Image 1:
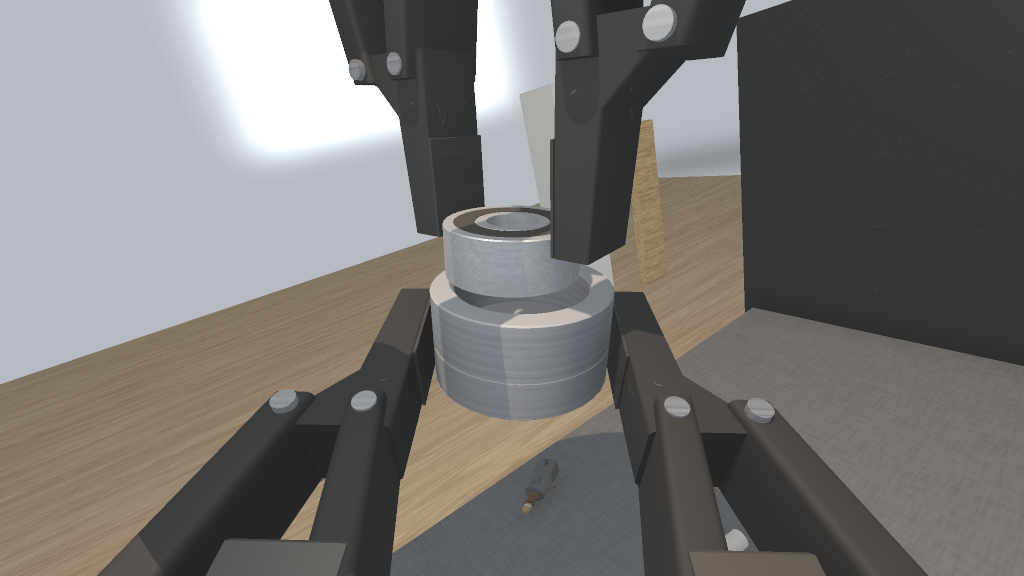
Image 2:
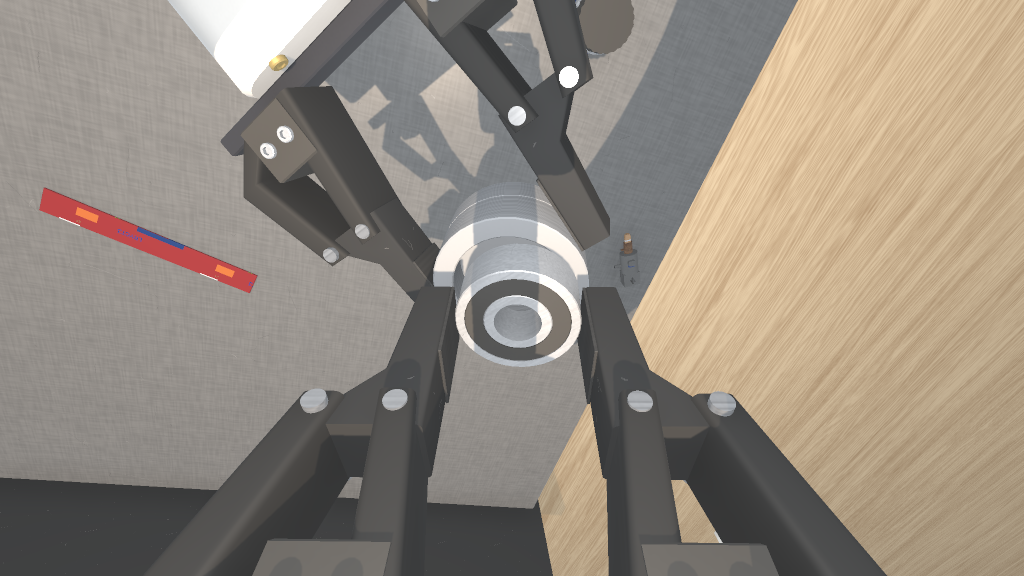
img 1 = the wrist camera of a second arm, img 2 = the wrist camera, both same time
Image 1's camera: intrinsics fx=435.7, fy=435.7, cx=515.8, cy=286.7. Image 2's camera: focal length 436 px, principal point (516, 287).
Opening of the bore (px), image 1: (521, 283)
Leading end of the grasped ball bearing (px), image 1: (512, 270)
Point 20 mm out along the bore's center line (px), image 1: (523, 204)
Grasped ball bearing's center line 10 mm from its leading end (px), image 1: (512, 231)
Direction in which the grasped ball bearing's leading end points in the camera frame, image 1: [-0.01, 0.92, 0.39]
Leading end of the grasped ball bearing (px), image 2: (520, 294)
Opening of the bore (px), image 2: (510, 287)
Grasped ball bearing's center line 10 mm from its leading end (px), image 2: (518, 316)
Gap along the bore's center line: 2.8 mm
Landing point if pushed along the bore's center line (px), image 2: (520, 288)
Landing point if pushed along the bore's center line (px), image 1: (512, 280)
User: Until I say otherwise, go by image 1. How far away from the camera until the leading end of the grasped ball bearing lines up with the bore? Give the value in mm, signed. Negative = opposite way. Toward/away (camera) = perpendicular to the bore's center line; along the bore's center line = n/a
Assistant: -1.8
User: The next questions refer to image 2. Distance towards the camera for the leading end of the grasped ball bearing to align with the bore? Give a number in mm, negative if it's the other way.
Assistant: -0.3
